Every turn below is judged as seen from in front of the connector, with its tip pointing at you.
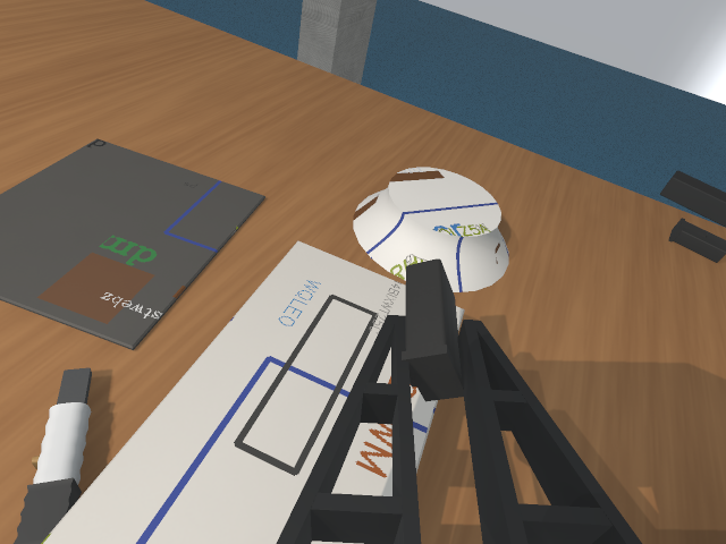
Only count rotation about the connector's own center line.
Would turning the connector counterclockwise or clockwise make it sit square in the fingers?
Counterclockwise
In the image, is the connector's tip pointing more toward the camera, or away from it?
Away
